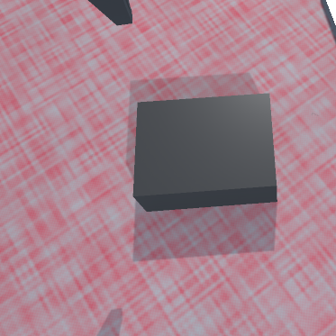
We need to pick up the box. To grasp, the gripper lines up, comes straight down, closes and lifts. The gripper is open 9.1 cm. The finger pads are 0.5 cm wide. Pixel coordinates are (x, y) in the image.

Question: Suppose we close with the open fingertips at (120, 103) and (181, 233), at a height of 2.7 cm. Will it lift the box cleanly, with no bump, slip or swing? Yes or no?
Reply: No
